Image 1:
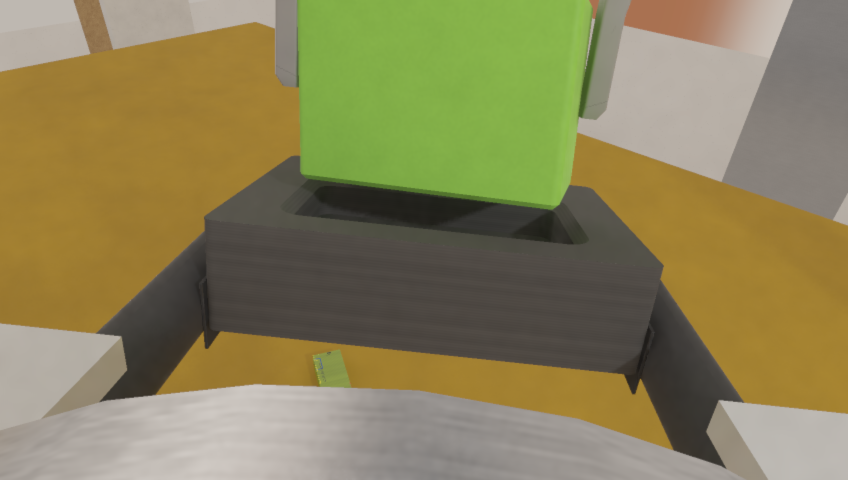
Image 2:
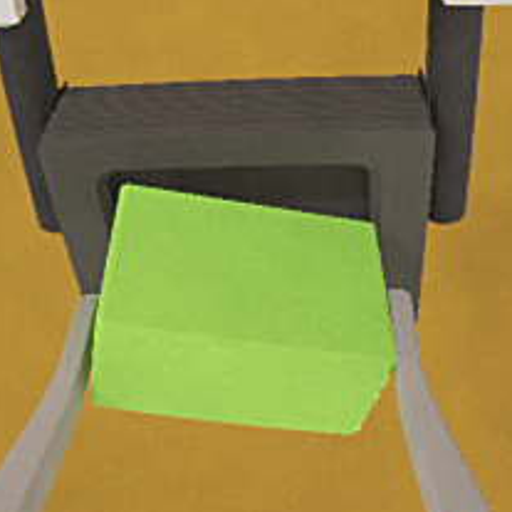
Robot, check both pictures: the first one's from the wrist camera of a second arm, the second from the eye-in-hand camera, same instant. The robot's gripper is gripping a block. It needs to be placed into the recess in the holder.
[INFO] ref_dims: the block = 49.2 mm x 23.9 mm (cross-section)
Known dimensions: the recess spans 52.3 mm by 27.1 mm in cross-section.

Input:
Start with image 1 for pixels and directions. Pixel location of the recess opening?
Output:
[436, 205]
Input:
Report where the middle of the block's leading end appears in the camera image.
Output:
[439, 182]
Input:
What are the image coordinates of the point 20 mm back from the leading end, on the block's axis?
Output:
[445, 77]
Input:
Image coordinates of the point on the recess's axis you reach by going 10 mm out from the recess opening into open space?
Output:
[442, 155]
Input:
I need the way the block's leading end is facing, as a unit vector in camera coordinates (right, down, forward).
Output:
[-0.06, 0.95, 0.31]
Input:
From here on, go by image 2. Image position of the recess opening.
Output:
[241, 227]
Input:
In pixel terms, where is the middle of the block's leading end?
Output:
[239, 245]
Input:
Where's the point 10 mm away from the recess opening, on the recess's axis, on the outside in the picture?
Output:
[237, 261]
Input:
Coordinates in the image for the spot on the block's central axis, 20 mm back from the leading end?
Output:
[238, 323]
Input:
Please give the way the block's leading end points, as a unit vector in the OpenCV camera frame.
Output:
[-0.04, -0.64, 0.77]
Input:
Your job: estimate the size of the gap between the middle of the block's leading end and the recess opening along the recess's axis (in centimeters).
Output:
0.46
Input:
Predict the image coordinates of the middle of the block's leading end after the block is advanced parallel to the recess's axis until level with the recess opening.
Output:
[241, 229]
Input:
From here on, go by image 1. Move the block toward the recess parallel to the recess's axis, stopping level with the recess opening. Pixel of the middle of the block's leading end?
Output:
[436, 204]
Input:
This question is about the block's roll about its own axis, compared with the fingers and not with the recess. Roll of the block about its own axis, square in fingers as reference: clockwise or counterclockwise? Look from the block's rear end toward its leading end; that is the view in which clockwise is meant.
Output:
Clockwise
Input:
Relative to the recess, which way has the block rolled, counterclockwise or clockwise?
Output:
Clockwise
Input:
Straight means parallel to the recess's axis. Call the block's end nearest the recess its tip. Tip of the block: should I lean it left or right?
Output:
Left.
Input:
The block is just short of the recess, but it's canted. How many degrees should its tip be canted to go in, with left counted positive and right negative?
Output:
+3°
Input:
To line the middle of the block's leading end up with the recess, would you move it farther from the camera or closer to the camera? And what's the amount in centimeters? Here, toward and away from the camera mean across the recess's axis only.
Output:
0.06 cm closer
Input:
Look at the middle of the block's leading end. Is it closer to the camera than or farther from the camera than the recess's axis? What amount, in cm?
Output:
0.06 cm farther
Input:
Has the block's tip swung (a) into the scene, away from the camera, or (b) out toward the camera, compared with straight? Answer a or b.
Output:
b
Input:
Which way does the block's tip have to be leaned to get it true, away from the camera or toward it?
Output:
Away
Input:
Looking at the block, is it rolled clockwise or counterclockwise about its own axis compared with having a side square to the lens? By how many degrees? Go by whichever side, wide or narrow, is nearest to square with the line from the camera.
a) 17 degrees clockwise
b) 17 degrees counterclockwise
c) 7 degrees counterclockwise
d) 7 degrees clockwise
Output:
a
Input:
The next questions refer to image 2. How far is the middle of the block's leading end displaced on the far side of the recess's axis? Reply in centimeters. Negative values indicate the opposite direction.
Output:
0.06
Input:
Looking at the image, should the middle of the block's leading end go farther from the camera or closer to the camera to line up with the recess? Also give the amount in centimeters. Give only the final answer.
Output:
0.06 cm closer
